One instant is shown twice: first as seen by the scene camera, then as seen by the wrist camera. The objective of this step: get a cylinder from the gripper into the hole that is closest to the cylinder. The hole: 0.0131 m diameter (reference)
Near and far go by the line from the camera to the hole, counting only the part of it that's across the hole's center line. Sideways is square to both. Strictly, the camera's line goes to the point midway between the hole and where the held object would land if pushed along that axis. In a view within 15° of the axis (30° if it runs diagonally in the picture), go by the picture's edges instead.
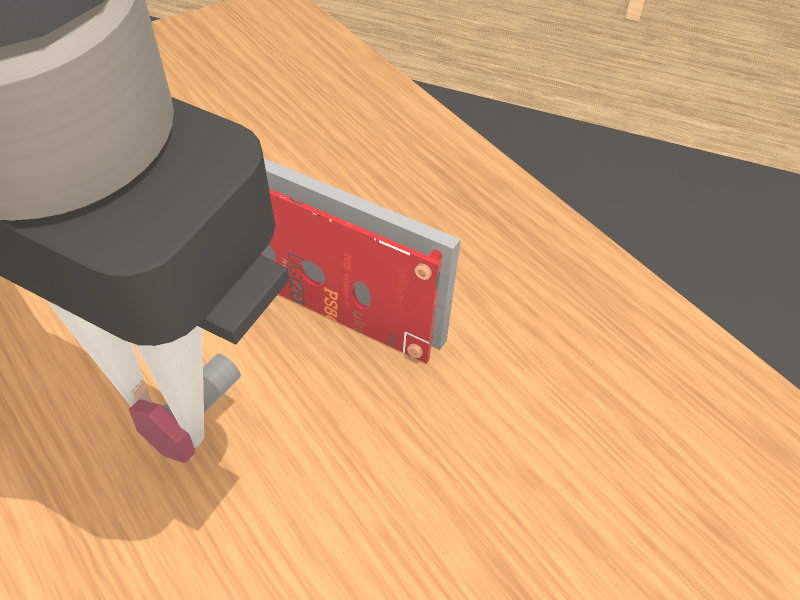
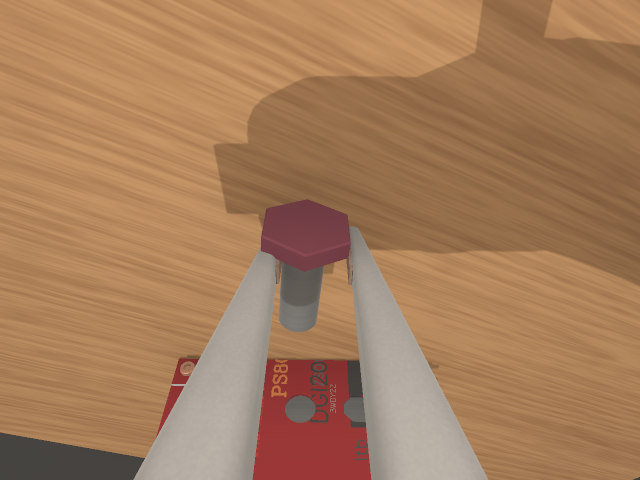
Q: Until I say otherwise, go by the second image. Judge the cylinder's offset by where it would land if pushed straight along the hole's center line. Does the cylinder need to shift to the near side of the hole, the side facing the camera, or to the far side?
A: near

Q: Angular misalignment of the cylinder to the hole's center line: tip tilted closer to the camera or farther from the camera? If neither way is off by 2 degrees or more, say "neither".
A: Closer

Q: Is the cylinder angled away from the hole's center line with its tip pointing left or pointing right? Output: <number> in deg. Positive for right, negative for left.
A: -4.9

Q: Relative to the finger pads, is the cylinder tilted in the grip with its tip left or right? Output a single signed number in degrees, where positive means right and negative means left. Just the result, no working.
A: -4.6
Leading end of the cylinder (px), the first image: (227, 366)
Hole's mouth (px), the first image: (311, 273)
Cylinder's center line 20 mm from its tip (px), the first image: (191, 402)
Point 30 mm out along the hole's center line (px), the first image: (269, 317)
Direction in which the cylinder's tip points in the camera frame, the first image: [0.56, -0.62, 0.54]
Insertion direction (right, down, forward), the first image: [0.49, -0.61, 0.62]
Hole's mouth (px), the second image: (300, 407)
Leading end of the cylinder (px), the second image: (297, 317)
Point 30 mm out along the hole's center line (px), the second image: (299, 368)
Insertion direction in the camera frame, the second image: [-0.01, 0.76, 0.65]
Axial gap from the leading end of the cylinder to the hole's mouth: 57.7 mm
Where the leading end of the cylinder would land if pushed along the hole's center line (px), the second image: (300, 402)
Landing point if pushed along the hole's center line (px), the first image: (312, 276)

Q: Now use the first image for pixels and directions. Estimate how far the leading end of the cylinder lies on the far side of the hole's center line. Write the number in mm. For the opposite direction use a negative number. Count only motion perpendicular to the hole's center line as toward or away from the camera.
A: 1.7

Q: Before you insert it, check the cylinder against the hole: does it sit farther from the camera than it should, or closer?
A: Farther

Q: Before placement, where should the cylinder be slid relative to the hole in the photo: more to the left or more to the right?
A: It should be slid more to the left.

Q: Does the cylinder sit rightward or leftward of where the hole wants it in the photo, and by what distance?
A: Rightward, 1.1 mm

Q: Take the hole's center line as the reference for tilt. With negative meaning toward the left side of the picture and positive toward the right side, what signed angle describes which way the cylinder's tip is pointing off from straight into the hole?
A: +1.8°
